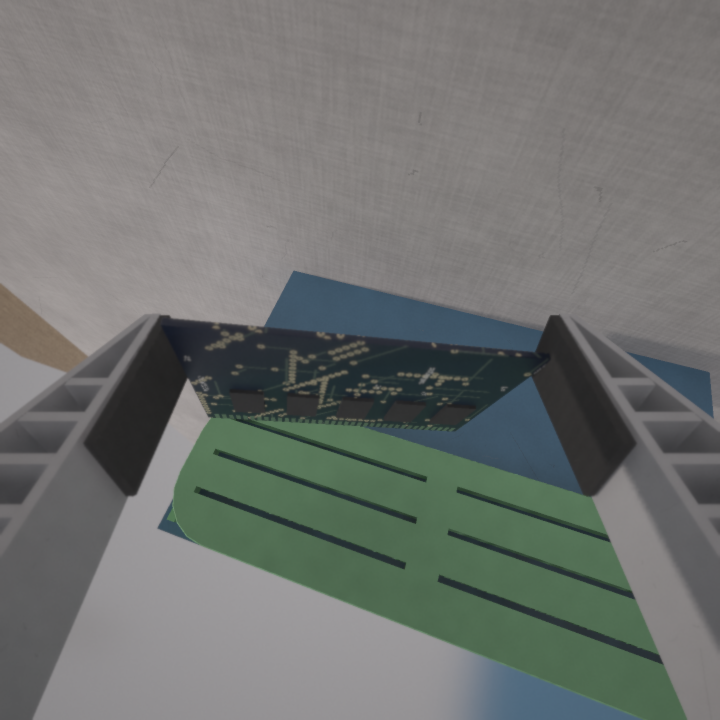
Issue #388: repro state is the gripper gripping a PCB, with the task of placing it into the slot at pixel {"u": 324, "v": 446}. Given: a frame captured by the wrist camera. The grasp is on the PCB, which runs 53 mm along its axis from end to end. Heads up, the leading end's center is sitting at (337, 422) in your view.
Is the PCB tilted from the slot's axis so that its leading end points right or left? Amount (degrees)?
left, 10°
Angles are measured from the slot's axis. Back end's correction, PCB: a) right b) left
b
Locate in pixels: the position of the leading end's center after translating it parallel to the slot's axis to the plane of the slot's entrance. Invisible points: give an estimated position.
(343, 447)
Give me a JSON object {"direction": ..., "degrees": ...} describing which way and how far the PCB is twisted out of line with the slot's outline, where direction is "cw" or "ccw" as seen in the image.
{"direction": "ccw", "degrees": 18}
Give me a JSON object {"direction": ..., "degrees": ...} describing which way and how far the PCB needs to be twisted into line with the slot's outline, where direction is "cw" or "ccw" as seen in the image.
{"direction": "cw", "degrees": 18}
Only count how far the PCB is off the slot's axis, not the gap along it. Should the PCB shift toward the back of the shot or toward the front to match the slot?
Toward the back
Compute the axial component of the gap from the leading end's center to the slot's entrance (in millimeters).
26.8 mm
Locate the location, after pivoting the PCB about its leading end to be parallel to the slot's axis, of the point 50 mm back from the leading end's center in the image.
(318, 337)
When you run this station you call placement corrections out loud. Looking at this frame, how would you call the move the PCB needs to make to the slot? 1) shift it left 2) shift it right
1
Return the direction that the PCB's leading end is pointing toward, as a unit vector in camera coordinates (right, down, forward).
[-0.17, 0.44, 0.88]
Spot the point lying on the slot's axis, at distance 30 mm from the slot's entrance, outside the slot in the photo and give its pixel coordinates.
(314, 418)
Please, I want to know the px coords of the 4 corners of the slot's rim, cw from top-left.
(235, 414), (424, 475), (423, 481), (233, 419)
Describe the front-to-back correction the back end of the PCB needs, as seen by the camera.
Leaning away from the camera
